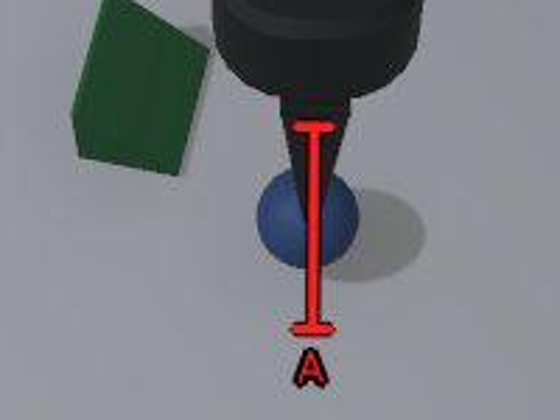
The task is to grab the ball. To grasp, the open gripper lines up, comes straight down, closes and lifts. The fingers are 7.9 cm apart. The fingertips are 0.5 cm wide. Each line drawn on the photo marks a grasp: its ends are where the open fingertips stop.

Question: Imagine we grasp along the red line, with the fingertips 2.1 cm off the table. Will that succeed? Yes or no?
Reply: Yes
